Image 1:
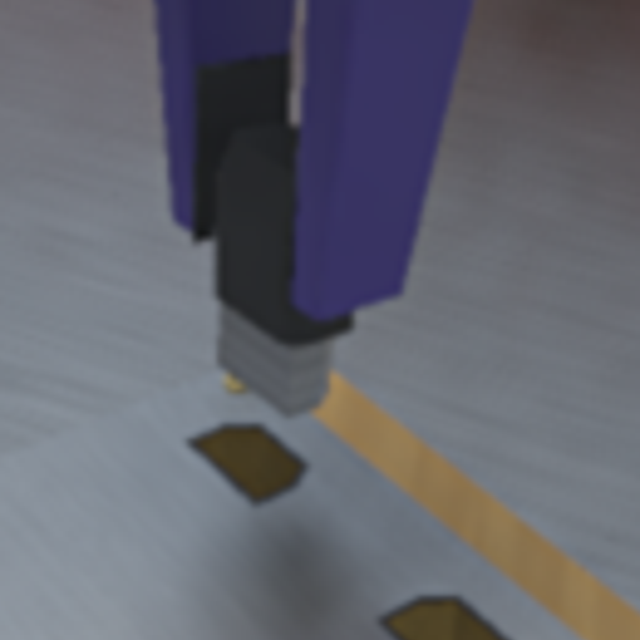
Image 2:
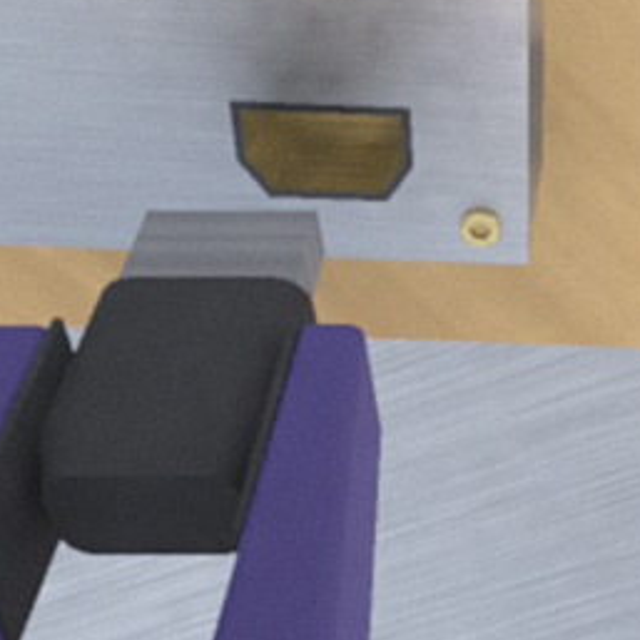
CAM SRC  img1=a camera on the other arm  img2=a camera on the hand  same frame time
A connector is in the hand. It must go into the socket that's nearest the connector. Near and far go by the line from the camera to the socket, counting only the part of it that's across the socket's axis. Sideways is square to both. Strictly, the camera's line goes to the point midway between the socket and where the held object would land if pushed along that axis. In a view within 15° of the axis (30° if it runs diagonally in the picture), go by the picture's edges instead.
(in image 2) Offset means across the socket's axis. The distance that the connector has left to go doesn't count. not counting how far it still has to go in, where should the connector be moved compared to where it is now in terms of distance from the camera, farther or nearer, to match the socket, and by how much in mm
nearer, 3.8 mm

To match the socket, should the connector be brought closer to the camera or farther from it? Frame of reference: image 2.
Closer

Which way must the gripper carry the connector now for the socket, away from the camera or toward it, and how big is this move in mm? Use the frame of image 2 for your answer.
Toward the camera, 3.8 mm.

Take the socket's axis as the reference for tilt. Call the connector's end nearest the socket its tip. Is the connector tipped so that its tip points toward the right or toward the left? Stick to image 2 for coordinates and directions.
Its tip points toward the left.

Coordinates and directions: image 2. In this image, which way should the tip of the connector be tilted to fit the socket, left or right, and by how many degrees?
Right, 4 degrees

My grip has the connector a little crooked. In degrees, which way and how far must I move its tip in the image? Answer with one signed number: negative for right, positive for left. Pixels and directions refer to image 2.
-4°

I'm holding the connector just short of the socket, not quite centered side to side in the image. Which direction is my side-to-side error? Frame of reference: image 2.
Leftward.

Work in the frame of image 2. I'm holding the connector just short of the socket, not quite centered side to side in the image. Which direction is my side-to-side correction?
Rightward.

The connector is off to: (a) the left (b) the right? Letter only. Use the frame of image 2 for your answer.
a

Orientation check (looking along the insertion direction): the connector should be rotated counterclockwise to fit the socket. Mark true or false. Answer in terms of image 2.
False

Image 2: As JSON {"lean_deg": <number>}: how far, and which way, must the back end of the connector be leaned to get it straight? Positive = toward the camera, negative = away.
{"lean_deg": 6}

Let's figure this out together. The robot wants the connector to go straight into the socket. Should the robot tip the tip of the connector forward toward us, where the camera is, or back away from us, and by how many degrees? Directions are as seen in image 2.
Back away from us, 6 degrees.

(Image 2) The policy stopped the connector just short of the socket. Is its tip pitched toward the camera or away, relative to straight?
Its tip is pitched toward the camera.
